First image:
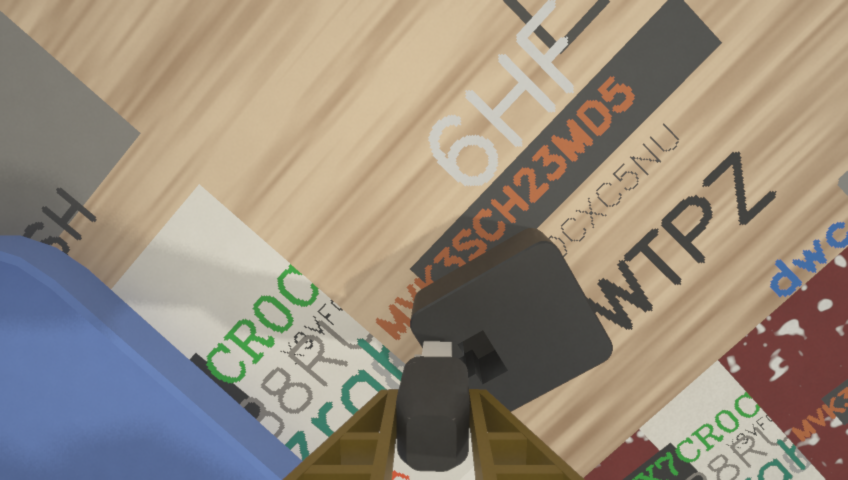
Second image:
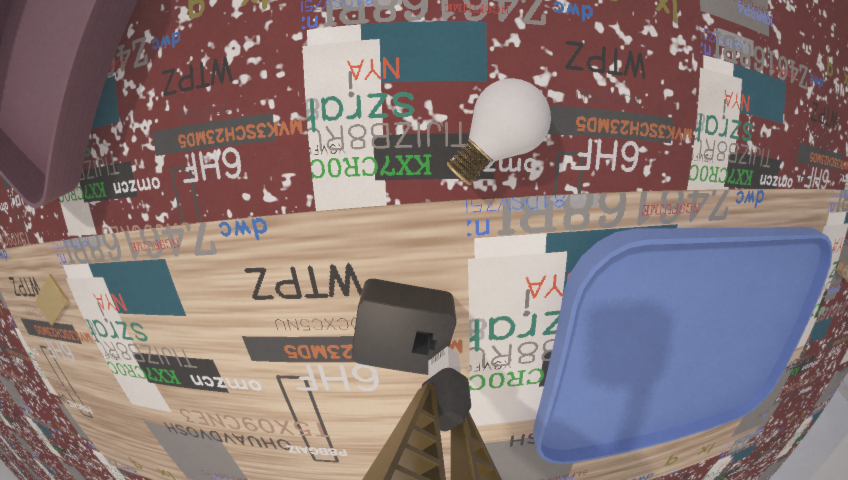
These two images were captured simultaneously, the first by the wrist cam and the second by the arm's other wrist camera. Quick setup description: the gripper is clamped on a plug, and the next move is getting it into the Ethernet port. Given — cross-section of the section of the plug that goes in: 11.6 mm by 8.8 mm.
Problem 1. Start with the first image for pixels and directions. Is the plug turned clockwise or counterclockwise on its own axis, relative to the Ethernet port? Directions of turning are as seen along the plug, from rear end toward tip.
Clockwise
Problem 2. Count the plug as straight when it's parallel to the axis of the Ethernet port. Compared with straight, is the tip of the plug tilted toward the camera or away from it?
The tip is tilted 2° away from the camera.
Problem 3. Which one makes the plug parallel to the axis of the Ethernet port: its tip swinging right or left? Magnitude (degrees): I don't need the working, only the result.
1° left
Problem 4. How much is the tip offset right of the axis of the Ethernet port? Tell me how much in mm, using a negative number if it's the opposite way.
-10.9
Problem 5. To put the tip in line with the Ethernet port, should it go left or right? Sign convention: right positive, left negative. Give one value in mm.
+10.9
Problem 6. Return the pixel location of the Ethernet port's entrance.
(482, 357)
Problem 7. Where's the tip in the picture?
(437, 364)
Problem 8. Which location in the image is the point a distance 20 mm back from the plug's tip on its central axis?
(434, 403)
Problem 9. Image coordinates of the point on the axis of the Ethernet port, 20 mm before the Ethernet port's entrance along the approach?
(490, 398)
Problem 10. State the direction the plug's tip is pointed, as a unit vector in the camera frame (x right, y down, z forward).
[0.04, -0.18, 0.98]
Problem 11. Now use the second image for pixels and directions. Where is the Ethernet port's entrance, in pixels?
(422, 343)
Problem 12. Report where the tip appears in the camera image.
(443, 357)
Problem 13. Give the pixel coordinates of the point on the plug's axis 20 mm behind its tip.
(445, 392)
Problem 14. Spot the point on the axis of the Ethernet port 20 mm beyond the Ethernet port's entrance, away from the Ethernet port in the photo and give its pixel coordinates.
(422, 376)
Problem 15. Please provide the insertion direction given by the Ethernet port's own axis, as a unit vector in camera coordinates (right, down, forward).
[0.00, -0.40, 0.92]
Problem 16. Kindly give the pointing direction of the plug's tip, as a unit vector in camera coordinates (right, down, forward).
[0.00, -0.43, 0.90]
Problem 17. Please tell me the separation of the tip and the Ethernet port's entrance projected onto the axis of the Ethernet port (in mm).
1.4
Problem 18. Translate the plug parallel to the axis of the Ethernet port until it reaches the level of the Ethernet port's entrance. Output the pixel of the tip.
(443, 354)
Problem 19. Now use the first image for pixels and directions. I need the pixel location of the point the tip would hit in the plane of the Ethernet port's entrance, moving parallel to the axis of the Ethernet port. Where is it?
(437, 361)
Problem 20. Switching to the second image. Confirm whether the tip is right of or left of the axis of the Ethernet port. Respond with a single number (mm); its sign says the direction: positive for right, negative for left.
+8.6
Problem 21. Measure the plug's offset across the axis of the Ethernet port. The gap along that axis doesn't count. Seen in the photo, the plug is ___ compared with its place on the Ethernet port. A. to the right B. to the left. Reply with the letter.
A
